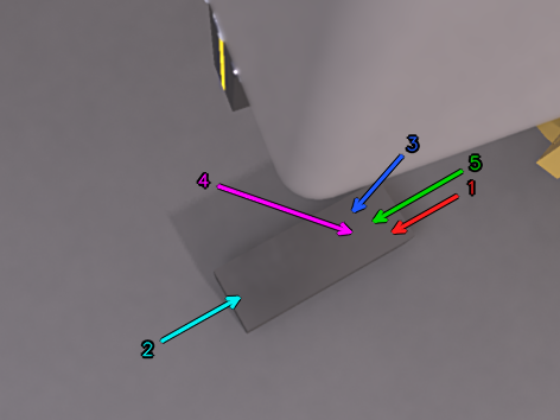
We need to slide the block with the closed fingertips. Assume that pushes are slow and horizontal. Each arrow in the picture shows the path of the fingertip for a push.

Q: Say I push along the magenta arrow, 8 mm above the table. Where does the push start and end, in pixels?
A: From [219, 186] to [349, 231]

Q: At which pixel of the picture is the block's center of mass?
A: [312, 256]

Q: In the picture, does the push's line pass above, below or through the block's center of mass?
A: Above it

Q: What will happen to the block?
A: It slides, and turns clockwise by about 20° (seen from above).
